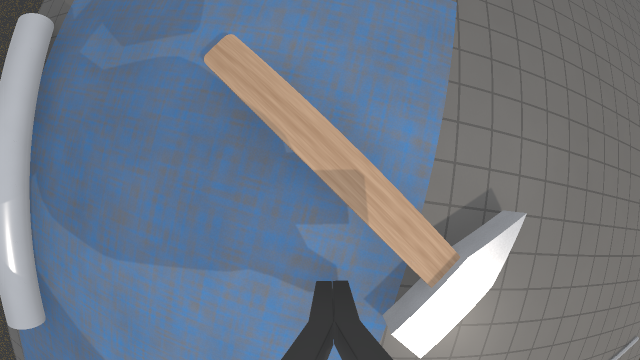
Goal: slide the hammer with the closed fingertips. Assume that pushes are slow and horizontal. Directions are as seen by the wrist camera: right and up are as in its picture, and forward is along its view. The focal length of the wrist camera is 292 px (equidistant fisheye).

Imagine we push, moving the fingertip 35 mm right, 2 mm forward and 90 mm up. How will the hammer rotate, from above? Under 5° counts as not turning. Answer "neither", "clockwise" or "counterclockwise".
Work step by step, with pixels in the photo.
The push goes from (332, 292) to (409, 91).
In the photo, it goes mostly up.
The center of mass is at (440, 275).
The push's line passes left of the center of mass.
Pushing up, left of the center of mass, turns it clockwise.
Answer: clockwise

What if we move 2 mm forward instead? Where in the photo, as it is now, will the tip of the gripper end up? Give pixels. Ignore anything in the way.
(331, 290)
